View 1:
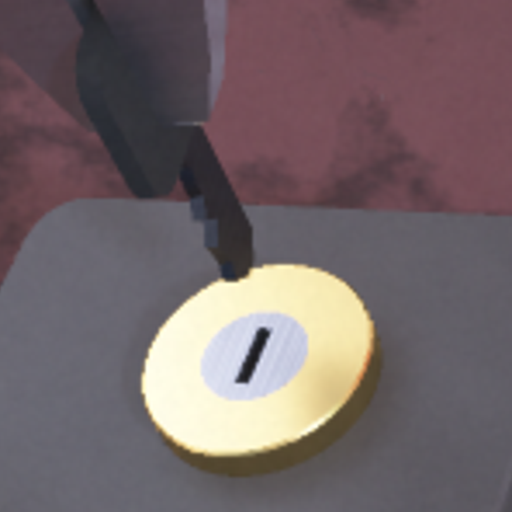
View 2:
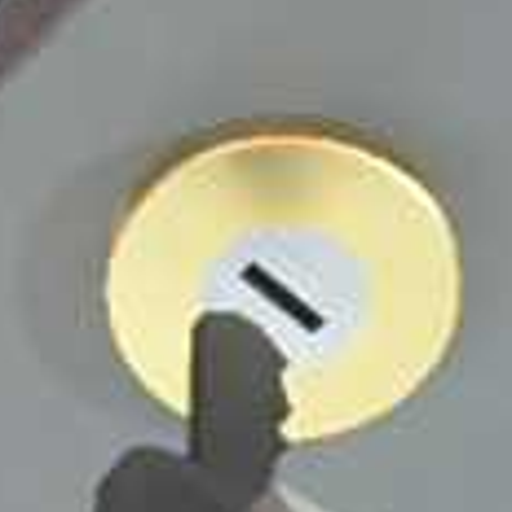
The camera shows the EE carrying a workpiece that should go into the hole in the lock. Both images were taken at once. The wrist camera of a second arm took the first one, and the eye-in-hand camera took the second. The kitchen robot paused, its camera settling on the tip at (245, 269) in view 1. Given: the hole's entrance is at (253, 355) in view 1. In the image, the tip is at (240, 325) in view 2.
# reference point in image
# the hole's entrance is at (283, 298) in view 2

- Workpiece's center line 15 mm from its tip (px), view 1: (205, 192)
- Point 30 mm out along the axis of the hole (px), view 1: (178, 202)
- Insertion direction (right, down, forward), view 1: [0.40, 0.57, 0.72]
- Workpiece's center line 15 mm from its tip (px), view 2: (242, 433)
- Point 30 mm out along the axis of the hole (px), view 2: (289, 502)
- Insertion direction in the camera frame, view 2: [0.00, -0.53, 0.85]
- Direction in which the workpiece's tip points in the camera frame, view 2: [-0.01, -0.55, 0.83]
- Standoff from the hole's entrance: 11.1 mm
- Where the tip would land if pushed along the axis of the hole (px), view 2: (240, 258)
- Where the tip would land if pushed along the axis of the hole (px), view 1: (270, 323)
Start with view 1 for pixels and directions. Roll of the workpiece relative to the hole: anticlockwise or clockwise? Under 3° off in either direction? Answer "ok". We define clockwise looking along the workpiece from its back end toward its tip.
Anticlockwise
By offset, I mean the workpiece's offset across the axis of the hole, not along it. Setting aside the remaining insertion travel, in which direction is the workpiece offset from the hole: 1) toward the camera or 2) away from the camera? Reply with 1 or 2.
2
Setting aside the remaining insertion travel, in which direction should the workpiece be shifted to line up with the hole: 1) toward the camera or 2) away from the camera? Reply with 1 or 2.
1
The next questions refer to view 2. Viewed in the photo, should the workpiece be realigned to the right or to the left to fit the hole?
Right
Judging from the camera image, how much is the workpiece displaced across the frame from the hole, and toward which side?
3.7 mm toward the left
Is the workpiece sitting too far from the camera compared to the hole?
No
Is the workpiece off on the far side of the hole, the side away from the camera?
No
